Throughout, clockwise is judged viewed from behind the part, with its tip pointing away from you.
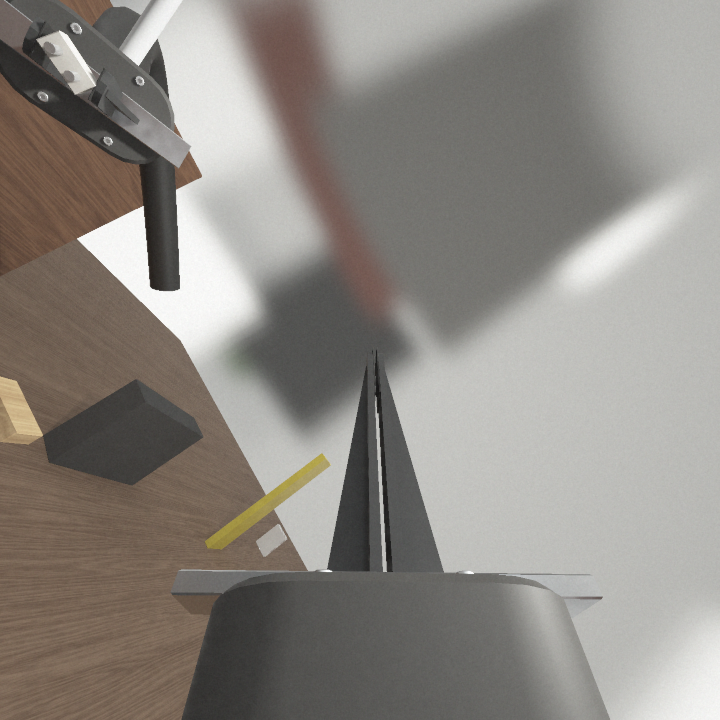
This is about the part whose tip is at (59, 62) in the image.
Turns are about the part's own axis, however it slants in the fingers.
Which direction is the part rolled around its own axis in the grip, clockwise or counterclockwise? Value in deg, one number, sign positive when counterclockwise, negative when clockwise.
28
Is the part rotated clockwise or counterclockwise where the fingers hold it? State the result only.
Counterclockwise
